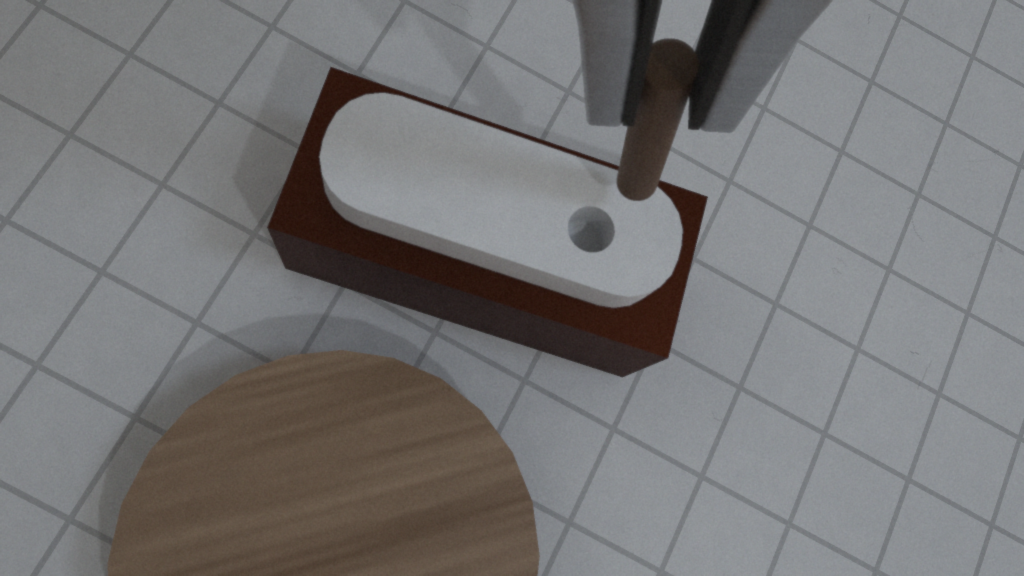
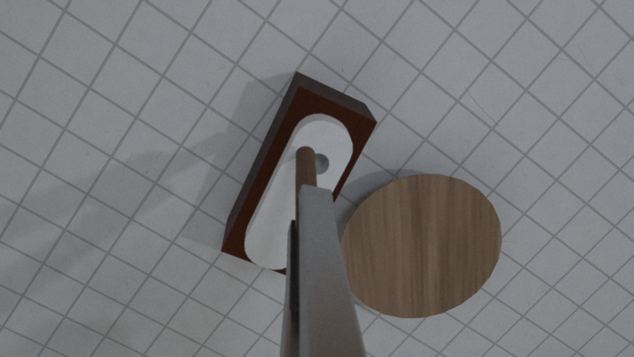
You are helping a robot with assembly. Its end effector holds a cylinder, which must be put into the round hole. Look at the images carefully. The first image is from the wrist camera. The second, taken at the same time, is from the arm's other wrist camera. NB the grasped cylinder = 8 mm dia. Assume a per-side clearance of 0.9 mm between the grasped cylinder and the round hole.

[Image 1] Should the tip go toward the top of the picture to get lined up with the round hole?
No
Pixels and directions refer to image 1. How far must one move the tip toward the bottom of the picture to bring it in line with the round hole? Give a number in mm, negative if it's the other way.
7
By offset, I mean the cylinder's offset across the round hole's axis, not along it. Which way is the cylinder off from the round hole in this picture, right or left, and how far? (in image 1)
Right, 7 mm
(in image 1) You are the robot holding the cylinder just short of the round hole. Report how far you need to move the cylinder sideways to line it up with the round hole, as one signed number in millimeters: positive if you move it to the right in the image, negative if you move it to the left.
-7 mm
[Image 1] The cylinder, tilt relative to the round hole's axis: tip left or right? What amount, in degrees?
Right, 11.7°
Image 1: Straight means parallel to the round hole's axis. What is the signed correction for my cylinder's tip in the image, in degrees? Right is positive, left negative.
-11.7°
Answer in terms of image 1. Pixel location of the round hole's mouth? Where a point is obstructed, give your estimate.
(591, 229)
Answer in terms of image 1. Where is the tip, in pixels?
(636, 181)
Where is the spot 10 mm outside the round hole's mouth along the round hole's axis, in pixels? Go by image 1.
(604, 214)
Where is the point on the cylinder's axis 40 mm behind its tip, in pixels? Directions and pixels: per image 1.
(663, 85)
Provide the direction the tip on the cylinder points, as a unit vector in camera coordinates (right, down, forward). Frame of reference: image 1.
[0.05, 0.23, 0.97]
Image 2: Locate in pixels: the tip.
(305, 154)
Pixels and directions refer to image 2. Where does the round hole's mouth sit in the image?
(318, 164)
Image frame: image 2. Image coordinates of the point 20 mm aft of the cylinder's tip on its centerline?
(306, 182)
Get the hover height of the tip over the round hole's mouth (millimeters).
10 mm
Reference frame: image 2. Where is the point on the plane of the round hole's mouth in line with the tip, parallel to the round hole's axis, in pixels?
(304, 147)
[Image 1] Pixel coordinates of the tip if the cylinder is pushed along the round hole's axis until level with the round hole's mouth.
(622, 197)
